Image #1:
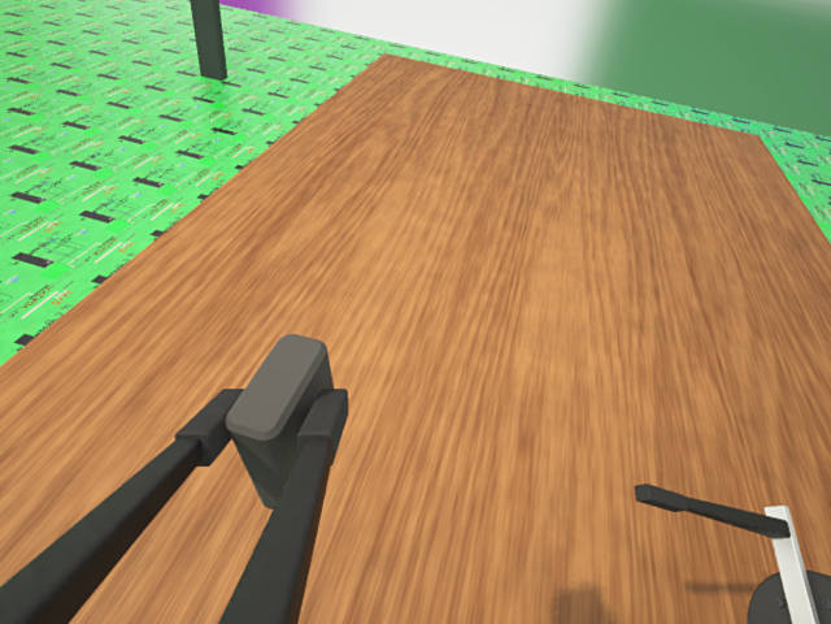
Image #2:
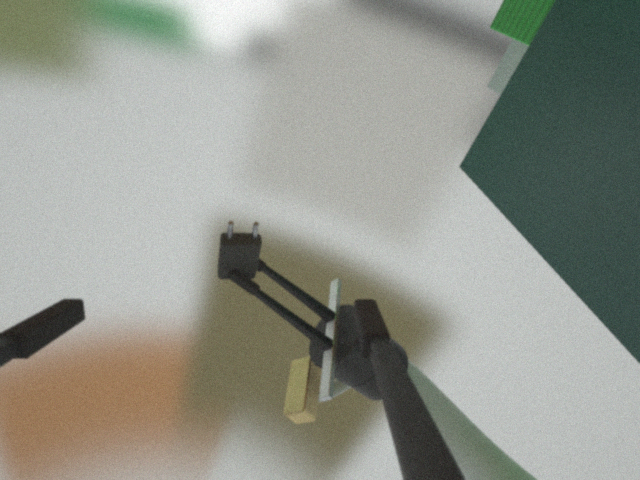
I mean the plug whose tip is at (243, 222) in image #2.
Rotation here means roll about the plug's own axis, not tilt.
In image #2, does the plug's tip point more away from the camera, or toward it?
toward

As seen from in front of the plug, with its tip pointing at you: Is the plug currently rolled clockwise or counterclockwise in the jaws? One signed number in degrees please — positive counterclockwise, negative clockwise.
18
